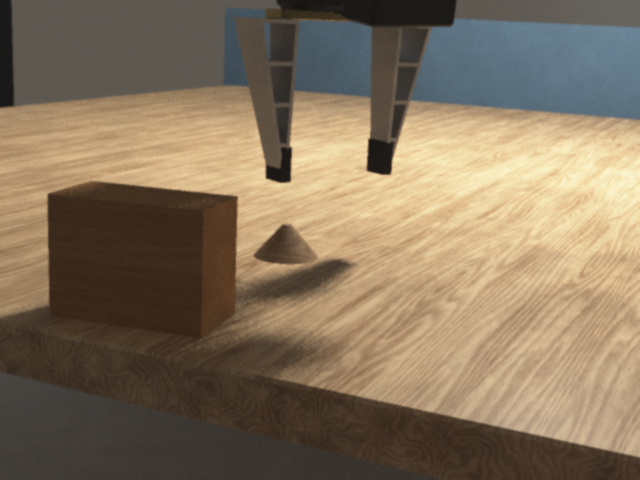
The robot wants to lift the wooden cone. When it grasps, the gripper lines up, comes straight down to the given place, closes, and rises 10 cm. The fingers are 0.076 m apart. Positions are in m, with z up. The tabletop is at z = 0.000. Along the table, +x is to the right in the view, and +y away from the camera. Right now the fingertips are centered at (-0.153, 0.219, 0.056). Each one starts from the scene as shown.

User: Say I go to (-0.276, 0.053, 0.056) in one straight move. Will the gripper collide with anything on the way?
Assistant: Yes

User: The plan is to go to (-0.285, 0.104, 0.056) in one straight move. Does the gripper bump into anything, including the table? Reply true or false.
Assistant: true
